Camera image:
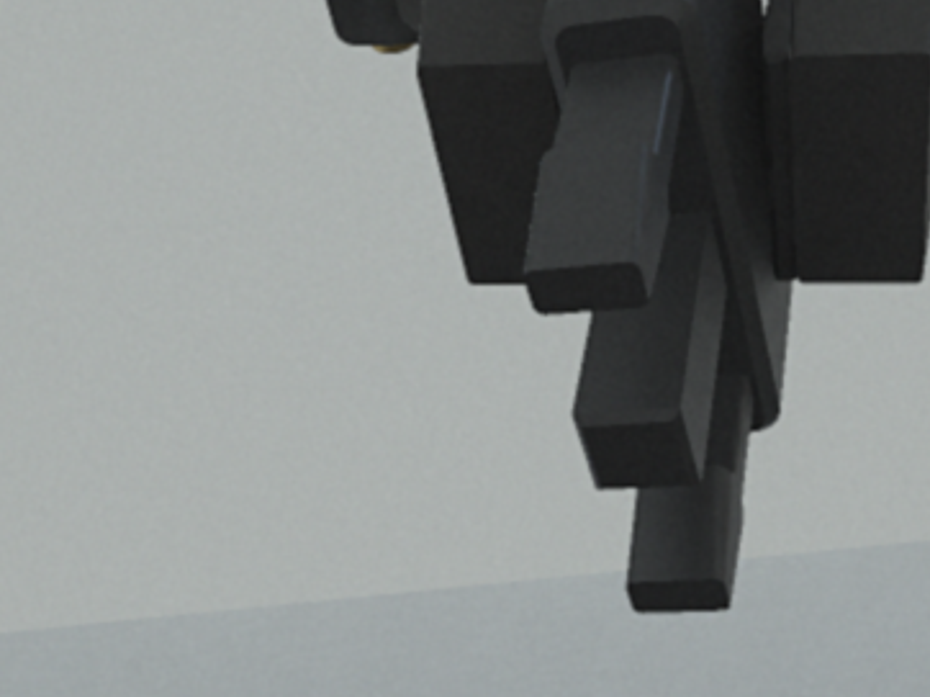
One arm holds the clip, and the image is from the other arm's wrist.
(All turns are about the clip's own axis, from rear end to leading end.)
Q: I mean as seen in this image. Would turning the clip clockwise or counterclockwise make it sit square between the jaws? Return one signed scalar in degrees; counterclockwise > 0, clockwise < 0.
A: -7
